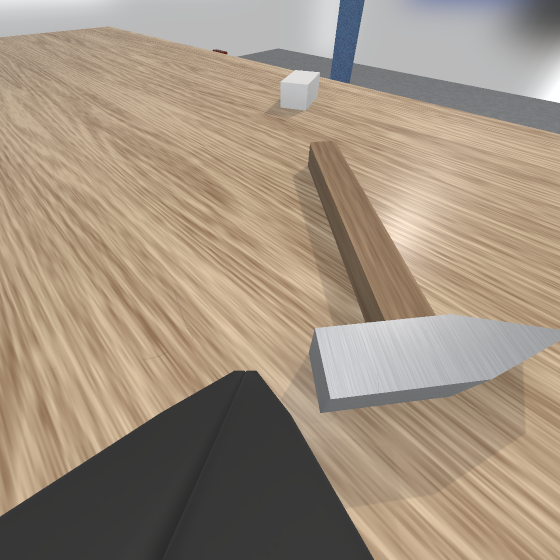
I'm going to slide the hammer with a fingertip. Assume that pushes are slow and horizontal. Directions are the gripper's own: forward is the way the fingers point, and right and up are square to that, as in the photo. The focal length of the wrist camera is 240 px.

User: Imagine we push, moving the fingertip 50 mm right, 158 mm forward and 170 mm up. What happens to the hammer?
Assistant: It slides along with almost no turn.

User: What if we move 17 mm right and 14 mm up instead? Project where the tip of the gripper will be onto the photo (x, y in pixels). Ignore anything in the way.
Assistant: (287, 345)
